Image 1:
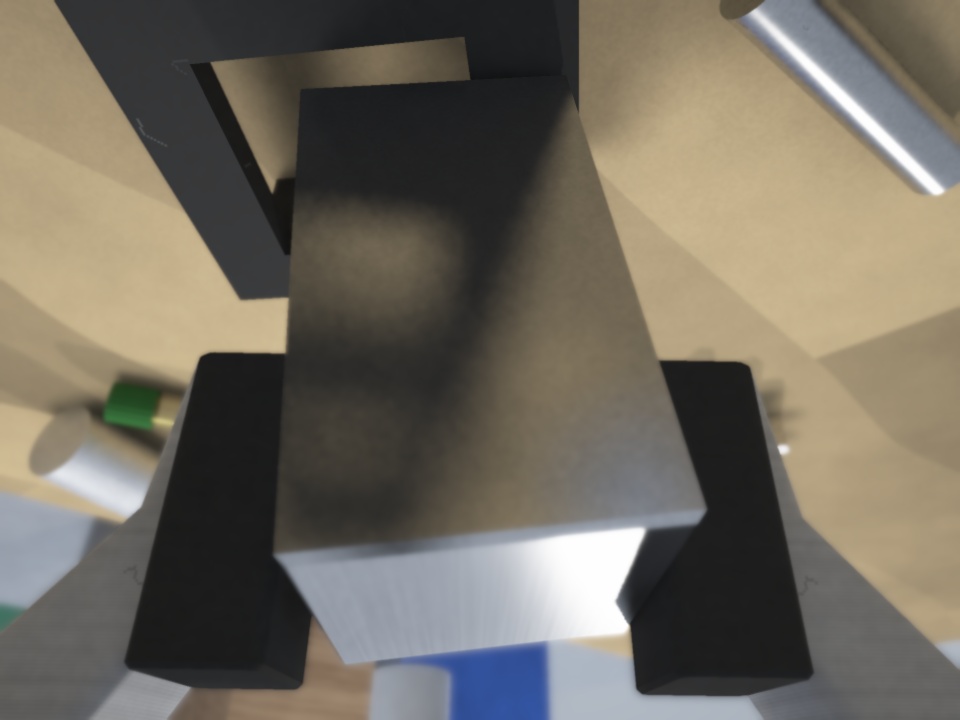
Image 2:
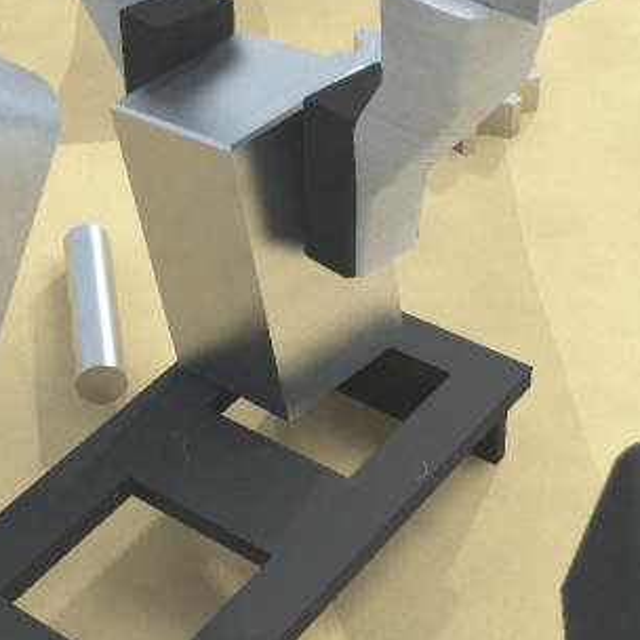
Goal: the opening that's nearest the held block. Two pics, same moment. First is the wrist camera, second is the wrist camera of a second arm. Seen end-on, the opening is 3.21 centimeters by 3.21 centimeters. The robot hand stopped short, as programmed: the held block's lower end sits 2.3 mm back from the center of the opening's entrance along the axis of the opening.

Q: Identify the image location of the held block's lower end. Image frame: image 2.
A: (291, 353)

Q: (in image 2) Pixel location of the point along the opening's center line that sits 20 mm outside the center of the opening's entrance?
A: (324, 305)

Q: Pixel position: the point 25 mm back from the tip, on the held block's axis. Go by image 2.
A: (267, 239)

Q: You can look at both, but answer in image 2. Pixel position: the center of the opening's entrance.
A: (329, 390)

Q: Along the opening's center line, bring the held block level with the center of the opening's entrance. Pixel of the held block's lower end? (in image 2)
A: (291, 362)

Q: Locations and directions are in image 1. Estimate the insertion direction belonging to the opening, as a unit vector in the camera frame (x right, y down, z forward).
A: [0.02, -0.82, 0.57]

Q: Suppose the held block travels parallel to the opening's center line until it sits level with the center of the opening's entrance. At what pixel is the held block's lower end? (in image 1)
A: (440, 170)

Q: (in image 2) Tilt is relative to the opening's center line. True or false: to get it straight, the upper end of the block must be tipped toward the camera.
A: True

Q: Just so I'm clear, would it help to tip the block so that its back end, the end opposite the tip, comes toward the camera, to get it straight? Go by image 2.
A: Yes

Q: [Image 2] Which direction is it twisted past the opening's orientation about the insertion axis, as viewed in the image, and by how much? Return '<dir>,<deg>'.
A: clockwise,8

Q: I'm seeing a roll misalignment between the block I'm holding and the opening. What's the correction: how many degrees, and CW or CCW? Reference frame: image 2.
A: 8° CCW

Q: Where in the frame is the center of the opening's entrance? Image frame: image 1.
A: (360, 163)

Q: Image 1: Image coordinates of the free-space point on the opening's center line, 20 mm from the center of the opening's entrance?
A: (339, 278)

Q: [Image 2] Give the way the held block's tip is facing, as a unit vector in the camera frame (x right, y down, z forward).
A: [0.17, 0.76, 0.63]

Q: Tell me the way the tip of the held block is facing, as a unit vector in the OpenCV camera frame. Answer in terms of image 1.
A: [-0.11, -0.81, 0.58]

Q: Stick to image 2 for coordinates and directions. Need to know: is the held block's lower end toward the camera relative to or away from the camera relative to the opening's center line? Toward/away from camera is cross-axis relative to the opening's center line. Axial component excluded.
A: away

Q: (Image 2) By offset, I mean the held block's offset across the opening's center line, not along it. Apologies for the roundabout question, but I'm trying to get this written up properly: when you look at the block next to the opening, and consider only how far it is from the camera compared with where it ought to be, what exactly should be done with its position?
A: Move it closer to the camera

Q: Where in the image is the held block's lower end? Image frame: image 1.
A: (439, 182)

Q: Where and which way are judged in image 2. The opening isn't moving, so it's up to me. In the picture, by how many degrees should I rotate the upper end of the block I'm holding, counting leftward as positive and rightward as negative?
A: -6°

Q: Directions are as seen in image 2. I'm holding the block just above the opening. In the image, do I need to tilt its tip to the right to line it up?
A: No
